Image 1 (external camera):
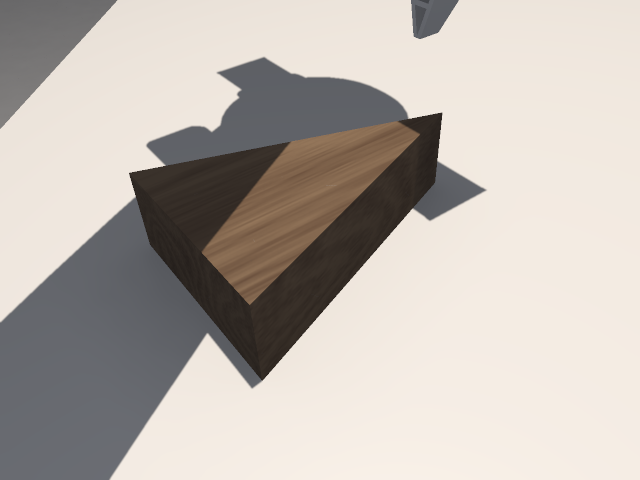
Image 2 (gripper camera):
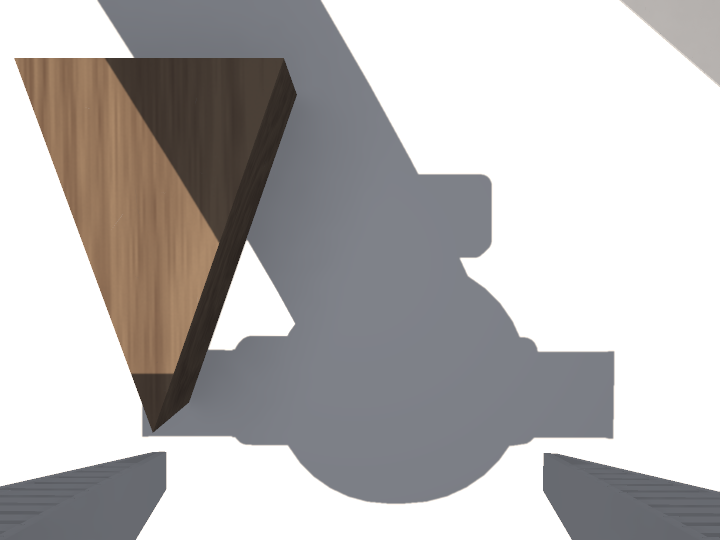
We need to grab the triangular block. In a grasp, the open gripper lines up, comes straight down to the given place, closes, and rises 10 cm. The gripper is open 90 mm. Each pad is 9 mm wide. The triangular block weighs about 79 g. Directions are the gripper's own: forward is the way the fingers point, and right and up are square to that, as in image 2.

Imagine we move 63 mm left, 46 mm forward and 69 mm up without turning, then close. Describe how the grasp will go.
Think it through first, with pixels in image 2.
Open fingertips: [24, 201] and [301, 203]
Their height above the table: 12 mm
Way in: clear.
The fingers overlap it by 20 mm from their tips.
Width at the pads: 54 mm
Once gripped, the pads press on it about 20° from head-on.
Weight: about 79 g
Center of mass: [170, 191], 3 mm horizontally from the middle of where it's gripped
The pads can hold that.
Answer: It's held firmly, and lifts cleanly.

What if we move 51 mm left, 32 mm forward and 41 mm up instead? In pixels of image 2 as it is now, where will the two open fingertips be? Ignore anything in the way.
[36, 291] and [337, 292]

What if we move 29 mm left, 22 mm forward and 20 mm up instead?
[91, 366] and [412, 368]

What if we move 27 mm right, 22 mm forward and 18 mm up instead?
[290, 376] and [609, 378]

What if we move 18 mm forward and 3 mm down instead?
[191, 452] and [518, 454]

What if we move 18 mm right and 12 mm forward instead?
[251, 451] and [593, 453]

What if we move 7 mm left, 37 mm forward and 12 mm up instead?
[186, 382] and [476, 383]

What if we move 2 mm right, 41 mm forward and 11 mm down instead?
[220, 451] and [502, 452]
